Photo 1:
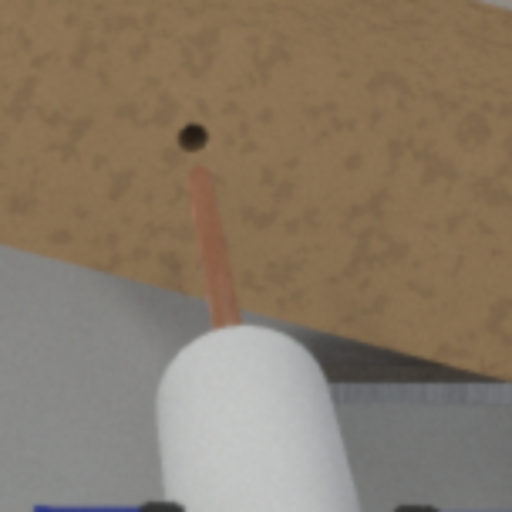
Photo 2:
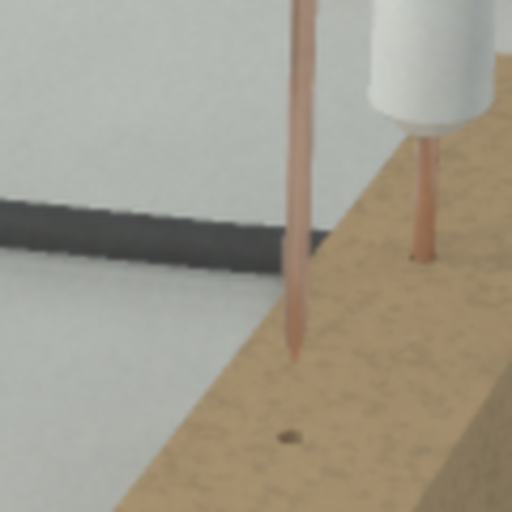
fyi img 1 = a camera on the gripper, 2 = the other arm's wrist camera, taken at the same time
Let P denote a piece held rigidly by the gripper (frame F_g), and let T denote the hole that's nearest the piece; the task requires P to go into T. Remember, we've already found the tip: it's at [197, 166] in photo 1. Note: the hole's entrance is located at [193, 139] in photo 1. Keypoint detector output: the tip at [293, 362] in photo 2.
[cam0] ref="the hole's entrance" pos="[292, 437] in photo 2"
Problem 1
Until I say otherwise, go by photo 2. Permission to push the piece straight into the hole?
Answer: Yes. It's lined up and straight, so guide it straight in.

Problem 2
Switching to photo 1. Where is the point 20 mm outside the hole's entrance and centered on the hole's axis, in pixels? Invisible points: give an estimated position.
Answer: [210, 234]

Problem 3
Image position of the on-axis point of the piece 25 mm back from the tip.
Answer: [222, 298]

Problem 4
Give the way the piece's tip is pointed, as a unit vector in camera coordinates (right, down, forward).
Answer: [0.01, -0.40, 0.92]

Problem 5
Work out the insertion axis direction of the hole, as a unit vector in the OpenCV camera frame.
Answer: [0.01, -0.40, 0.92]

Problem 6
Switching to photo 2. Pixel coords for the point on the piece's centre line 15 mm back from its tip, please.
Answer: [299, 175]

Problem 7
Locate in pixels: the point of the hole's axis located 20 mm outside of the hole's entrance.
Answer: [299, 190]

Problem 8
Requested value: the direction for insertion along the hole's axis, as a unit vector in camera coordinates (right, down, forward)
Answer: [0.01, 0.83, 0.55]

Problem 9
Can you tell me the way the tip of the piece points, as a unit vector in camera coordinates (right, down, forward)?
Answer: [0.01, 0.84, 0.55]

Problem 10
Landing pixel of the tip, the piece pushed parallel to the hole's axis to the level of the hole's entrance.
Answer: [291, 437]

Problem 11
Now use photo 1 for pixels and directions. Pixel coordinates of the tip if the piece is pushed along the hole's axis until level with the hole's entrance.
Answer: [191, 138]
